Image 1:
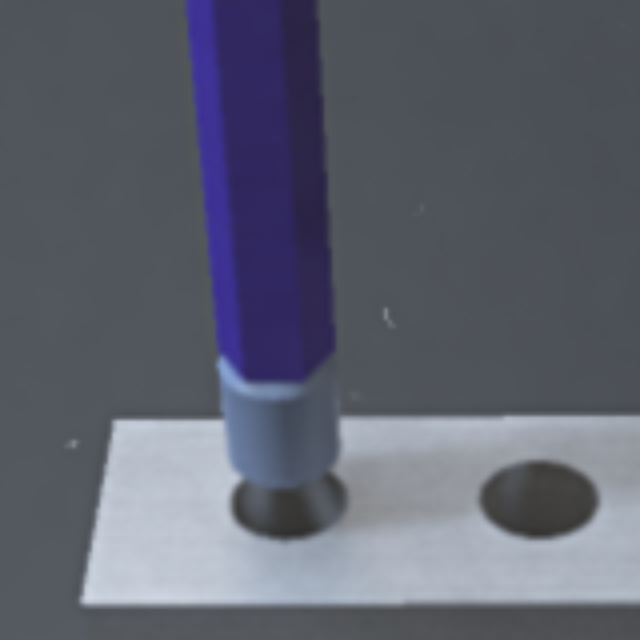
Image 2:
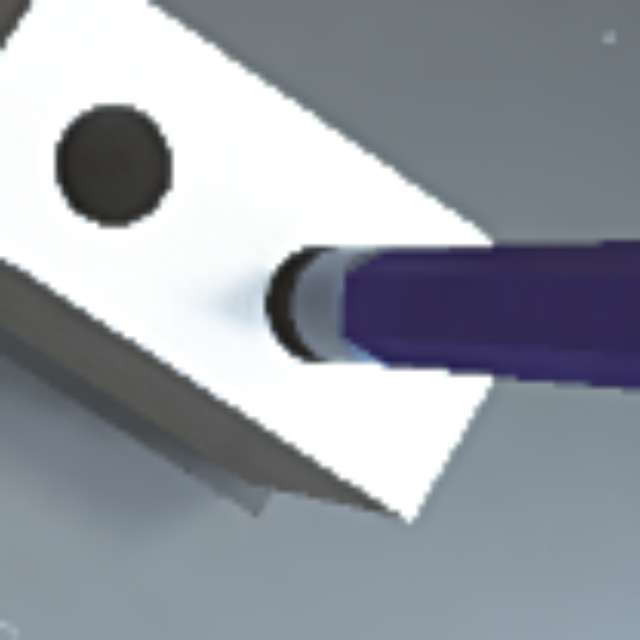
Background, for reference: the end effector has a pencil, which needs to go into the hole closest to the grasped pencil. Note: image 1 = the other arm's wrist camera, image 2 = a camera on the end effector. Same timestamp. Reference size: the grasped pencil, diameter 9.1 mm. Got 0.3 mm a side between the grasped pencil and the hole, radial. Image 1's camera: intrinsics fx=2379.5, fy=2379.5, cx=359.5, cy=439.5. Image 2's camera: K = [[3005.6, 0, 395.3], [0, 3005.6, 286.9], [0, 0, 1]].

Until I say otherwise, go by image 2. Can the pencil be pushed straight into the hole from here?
Yes. It's lined up and straight, so slide it straight in.

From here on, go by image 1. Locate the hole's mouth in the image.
[289, 500]

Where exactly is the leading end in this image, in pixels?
[284, 459]

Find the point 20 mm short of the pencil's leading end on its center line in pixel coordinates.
[269, 252]

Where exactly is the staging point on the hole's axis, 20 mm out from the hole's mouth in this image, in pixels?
[273, 300]

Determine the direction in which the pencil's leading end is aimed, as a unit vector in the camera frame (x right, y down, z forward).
[0.04, 0.77, 0.64]

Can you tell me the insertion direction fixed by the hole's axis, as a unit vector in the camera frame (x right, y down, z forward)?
[0.04, 0.77, 0.64]

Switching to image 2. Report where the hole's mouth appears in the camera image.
[323, 304]

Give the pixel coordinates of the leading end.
[343, 305]

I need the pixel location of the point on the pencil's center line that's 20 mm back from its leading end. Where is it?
[438, 308]

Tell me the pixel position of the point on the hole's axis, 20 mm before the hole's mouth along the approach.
[416, 308]

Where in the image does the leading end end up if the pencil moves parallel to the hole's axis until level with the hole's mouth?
[324, 304]

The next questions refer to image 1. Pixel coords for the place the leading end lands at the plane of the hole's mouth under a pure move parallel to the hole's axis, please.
[288, 501]
